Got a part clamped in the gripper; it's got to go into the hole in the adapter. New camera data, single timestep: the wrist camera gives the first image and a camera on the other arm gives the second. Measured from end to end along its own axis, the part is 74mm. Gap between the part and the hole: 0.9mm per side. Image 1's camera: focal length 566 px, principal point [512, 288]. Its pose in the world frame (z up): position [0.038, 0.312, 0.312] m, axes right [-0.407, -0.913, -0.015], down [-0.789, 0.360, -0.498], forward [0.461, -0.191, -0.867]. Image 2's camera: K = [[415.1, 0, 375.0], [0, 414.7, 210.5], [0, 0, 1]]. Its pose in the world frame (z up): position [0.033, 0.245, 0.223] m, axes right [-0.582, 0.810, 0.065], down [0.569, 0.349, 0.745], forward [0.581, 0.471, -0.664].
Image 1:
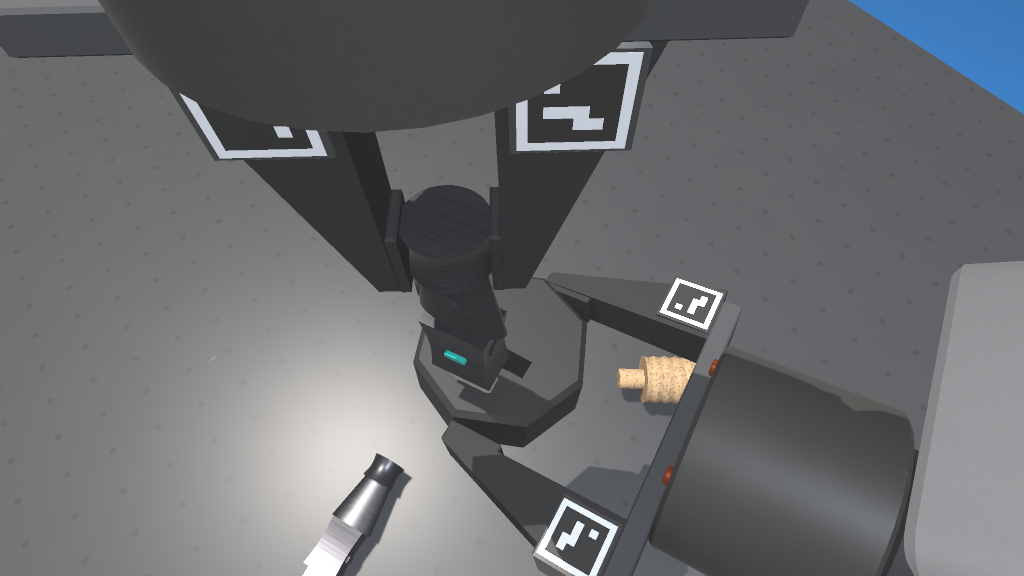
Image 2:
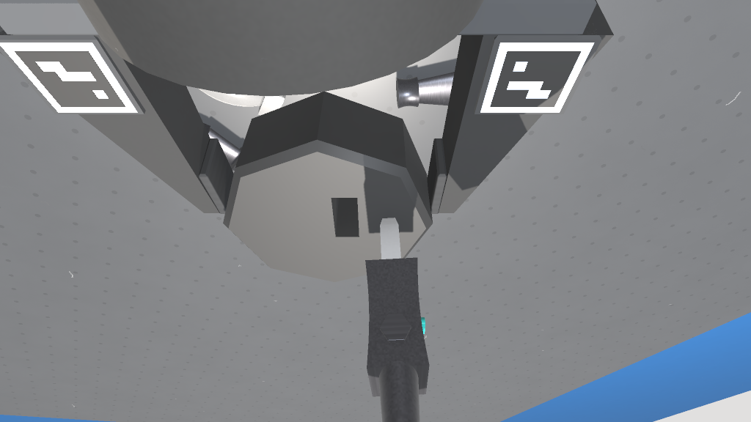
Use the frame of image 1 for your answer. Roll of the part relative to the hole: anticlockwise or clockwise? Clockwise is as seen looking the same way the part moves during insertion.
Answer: anticlockwise

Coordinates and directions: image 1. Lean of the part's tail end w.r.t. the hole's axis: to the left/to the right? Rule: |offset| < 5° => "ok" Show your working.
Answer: Tip at [474, 381]
50 mm back along its center line: [457, 290]
If it were straight, that would be at [467, 289]
The difference has a component of 9.8 px to the left
At about 4.58 px/mm, that's 9.8 / 4.58 = 2.1 mm
Its tail end leans asin(2.1 / 50) = 2° that way, so its tip points to the right
So: ok

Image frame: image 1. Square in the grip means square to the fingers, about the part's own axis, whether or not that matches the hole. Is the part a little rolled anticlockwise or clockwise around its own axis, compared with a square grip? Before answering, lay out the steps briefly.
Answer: Across its tip, its midline runs from [460, 374] to [489, 388]
Square in the fingers, that would run from [458, 381] to [491, 381]
So it's rolled about 28° clockwise
So: clockwise

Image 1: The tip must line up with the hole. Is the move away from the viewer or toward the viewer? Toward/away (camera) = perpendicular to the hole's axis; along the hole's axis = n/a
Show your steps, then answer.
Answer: Image 1: tip at [474, 381], hole at [505, 358]
Image 2: tip at [389, 229], hole at [345, 218]
Let g be the gap along the axis, d the offset away from image 1's camera, and s the offset to the right in image 1
s ≈ -9.1 mm
In image 1 it looks -6.9 mm out along the axis: 0.44 g + 0.9 d + 0.05 s = -6.9
In image 2 it looks 2.2 mm out along the axis: 0.76 g + 0.4 d - 0.52 s = 2.2
Solving: g = 0.6 mm, d = -7.4 mm
So: away

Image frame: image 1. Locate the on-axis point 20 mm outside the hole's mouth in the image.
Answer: [506, 326]

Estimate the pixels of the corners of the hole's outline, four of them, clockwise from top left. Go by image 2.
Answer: [331, 197], [357, 197], [359, 237], [335, 237]

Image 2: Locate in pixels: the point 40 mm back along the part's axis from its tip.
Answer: [399, 388]

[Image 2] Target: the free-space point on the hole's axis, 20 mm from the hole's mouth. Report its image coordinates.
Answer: [341, 286]

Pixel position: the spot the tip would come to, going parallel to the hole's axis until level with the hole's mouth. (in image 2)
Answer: [389, 227]

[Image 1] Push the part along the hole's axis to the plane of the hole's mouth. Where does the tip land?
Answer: [474, 382]

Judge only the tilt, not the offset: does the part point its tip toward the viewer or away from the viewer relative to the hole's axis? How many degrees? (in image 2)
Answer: toward, 2°

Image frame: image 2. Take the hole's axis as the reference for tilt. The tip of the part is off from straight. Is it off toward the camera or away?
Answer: toward
